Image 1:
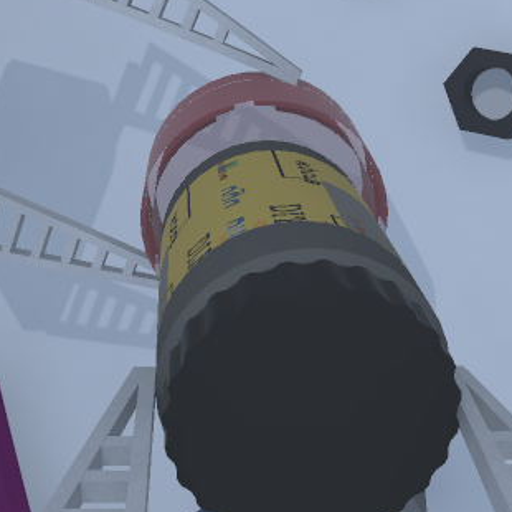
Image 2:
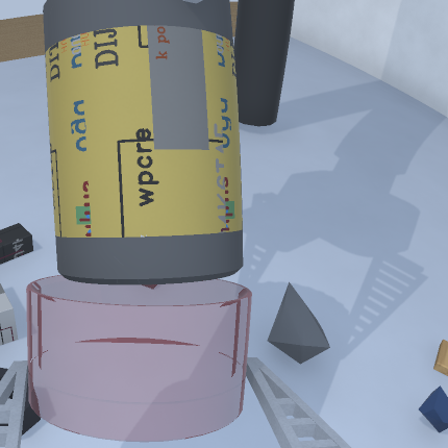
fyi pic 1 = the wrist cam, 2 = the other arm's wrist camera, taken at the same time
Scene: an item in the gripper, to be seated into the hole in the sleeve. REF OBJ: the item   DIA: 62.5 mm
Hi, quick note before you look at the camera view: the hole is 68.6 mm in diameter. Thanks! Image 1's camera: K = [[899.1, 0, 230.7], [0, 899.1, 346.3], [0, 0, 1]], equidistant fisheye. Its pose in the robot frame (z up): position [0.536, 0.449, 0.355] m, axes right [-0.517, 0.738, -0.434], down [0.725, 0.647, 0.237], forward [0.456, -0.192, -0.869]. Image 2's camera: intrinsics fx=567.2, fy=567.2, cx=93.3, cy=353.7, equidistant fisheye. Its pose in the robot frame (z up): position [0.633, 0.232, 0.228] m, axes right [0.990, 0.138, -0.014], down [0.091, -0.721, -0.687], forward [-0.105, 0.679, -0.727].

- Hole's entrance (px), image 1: (265, 221)
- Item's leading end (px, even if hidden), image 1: (265, 239)
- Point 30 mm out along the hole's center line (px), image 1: (272, 262)
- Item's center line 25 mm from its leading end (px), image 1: (273, 270)
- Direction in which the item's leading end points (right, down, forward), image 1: [-0.06, -0.45, 0.89]
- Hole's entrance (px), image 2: (139, 285)
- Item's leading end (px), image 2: (150, 271)
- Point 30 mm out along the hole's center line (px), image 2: (141, 196)
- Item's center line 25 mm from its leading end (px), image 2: (147, 197)
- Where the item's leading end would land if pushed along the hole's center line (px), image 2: (150, 284)
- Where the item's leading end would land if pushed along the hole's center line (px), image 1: (264, 233)
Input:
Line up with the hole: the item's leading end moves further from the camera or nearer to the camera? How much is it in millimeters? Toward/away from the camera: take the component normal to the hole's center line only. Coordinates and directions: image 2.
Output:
1.8 mm nearer
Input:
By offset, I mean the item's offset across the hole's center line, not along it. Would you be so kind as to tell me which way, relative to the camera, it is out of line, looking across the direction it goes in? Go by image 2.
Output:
Away from the camera
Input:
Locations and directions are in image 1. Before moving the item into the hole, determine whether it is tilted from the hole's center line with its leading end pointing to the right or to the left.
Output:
Left
